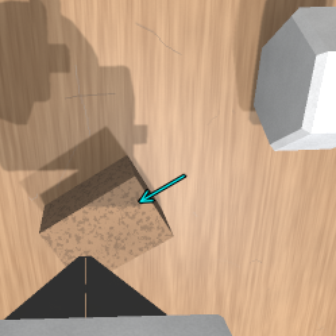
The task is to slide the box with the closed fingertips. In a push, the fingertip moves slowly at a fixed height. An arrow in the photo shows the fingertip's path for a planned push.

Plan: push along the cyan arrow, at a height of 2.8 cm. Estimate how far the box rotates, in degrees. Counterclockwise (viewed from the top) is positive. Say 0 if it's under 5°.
0
